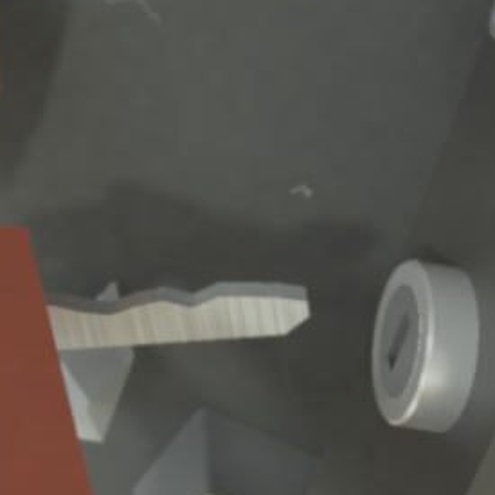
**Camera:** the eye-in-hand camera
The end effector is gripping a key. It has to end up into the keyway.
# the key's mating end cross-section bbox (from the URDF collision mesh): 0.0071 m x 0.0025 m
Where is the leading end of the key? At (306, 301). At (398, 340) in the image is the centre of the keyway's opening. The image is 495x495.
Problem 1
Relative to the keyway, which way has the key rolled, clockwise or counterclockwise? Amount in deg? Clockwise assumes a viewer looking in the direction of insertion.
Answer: Clockwise, 2°
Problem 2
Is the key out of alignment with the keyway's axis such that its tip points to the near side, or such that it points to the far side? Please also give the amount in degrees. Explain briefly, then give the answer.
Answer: If it were straight, the key would be seen about 75° from end-on
It's seen about 92° from end-on
Its back end leans 92 - 75 = 17° to the far side, so its tip points to the near side
Final answer: Near side, 17°
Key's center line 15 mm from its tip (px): (176, 311)
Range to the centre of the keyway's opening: 15.2 cm
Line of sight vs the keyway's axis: 71°
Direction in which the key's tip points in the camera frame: [0.96, -0.12, -0.26]
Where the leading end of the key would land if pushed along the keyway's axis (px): (402, 317)
